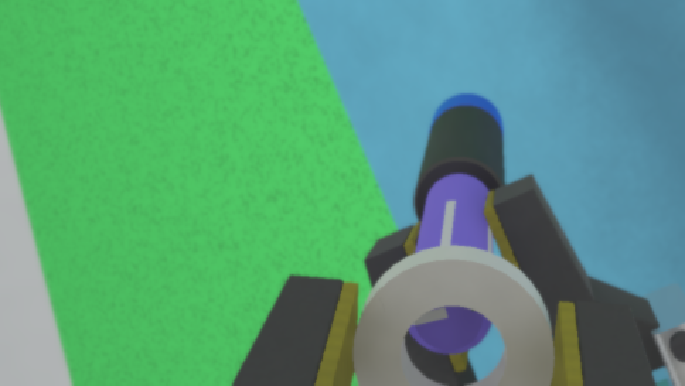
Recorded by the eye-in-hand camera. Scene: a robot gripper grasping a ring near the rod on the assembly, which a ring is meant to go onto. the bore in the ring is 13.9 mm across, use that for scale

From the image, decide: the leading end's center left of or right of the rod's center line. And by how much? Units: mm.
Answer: Right, 1.2 mm
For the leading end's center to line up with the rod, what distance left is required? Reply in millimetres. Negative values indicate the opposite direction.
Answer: +1.2
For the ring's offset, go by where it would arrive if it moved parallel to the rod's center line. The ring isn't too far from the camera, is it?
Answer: Yes, it is.
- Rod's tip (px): (447, 317)
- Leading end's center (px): (454, 338)
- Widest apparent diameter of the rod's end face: 69 px
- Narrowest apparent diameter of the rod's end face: 65 px
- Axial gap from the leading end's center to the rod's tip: 3.2 mm
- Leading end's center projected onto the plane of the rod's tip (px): (455, 325)
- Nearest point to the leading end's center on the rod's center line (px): (446, 329)
